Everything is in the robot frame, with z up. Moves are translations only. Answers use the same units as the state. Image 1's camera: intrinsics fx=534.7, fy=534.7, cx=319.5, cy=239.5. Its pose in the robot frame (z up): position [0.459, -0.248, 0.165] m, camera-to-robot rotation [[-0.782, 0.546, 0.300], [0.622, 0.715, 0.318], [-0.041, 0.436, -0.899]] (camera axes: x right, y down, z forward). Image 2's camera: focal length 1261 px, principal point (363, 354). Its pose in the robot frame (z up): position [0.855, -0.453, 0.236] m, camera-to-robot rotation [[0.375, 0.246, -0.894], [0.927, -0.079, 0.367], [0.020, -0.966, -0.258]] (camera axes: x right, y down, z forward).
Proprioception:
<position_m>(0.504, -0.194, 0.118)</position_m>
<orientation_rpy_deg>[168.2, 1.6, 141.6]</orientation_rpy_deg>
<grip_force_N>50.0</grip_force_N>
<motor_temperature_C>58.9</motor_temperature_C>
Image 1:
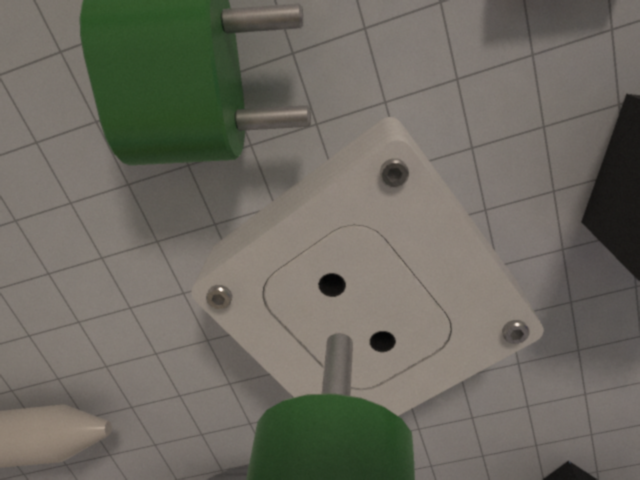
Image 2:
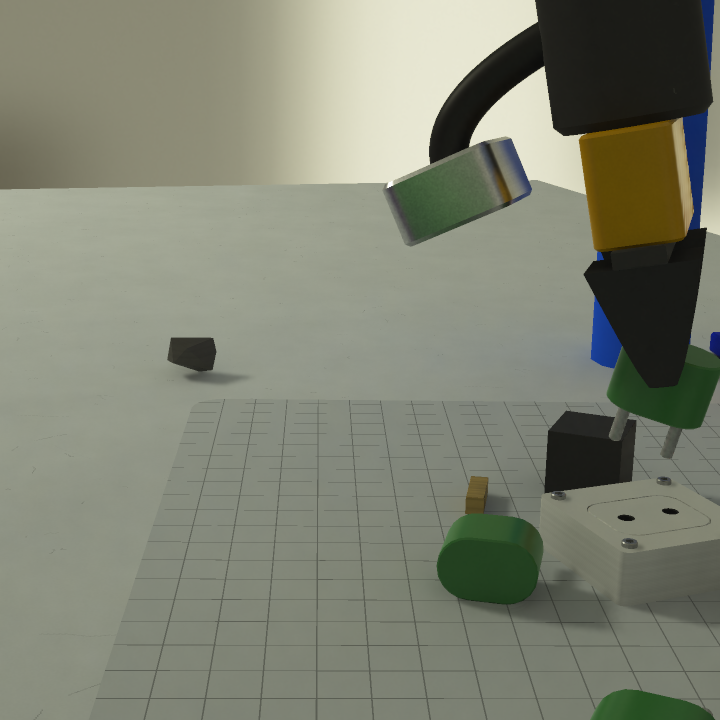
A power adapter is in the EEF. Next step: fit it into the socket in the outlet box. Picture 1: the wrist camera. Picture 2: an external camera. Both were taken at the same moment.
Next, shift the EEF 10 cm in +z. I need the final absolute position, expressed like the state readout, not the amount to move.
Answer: (0.504, -0.194, 0.218)
